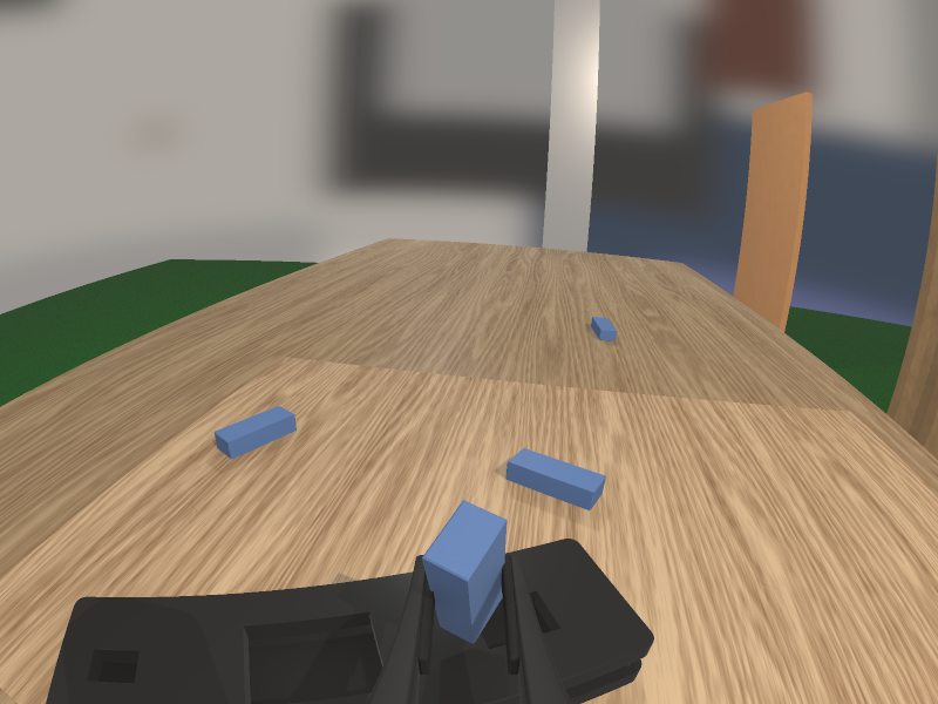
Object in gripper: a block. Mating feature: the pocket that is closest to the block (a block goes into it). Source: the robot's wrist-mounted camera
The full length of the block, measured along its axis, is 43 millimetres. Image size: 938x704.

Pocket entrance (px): (514, 618)
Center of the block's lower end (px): (471, 612)
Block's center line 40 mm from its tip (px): (465, 545)
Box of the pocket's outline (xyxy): [469, 590, 560, 649]
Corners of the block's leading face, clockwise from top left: (470, 582), (502, 598), (473, 644), (440, 627)
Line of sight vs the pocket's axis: 40°
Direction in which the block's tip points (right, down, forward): [0.03, 0.77, 0.64]
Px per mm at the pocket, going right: 3.6
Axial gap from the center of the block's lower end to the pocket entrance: 6.9 mm
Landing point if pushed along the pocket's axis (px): (470, 628)

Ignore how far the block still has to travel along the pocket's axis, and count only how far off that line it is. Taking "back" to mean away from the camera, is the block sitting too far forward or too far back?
too far forward

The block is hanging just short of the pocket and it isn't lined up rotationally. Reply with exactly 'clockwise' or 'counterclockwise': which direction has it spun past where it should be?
counterclockwise

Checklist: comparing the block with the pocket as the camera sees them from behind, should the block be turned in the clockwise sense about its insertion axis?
Yes

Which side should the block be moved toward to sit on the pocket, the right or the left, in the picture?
right

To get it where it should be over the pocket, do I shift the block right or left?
right

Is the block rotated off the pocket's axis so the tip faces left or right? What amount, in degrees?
Right, 2°

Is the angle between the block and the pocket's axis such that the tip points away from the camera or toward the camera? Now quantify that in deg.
Away, 20°

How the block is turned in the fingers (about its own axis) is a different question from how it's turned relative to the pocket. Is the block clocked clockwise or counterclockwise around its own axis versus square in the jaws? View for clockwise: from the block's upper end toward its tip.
Clockwise
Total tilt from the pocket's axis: 20°
